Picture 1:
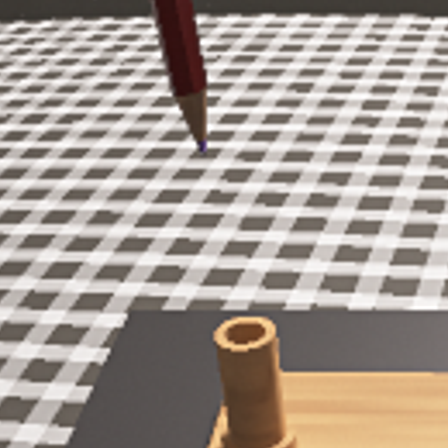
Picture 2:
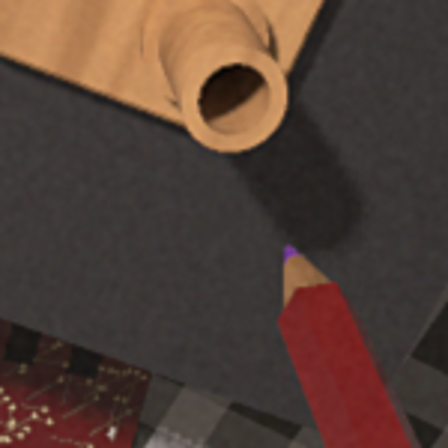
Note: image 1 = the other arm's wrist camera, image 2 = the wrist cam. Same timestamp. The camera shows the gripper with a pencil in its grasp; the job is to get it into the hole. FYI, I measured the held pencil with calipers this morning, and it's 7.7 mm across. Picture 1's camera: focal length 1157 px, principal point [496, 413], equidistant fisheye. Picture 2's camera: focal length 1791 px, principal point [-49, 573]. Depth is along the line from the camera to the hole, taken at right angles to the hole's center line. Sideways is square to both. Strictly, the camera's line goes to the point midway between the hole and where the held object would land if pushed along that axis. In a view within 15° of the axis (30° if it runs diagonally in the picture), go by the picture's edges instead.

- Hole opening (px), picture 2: [234, 99]
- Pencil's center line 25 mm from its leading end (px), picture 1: [177, 34]
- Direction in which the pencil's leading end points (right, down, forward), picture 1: [0.07, 0.77, 0.64]
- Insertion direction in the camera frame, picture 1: [-0.01, 0.81, 0.59]
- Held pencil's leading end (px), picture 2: [288, 249]
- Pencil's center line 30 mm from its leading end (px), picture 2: [352, 398]
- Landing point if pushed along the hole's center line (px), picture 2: [231, 131]

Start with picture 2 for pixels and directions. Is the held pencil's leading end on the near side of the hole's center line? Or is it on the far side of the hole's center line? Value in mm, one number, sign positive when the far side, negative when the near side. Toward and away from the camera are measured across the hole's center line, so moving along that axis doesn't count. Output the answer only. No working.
3.4

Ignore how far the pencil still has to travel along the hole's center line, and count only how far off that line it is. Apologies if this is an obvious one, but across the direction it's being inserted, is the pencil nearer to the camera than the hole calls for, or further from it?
further
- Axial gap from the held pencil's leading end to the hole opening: 40.6 mm
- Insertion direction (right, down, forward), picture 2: [-0.01, -0.51, 0.86]
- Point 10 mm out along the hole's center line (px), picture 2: [246, 124]
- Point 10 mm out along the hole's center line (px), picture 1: [239, 291]

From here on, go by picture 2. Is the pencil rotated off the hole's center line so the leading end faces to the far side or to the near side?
Near side

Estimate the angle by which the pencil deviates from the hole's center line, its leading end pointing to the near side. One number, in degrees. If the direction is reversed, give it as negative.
6
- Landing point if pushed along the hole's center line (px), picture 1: [226, 336]

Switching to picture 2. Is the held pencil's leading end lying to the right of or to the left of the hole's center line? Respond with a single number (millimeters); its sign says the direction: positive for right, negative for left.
-2.0

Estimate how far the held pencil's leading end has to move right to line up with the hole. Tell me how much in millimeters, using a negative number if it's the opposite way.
2.0
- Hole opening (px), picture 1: [245, 332]
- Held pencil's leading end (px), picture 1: [203, 156]
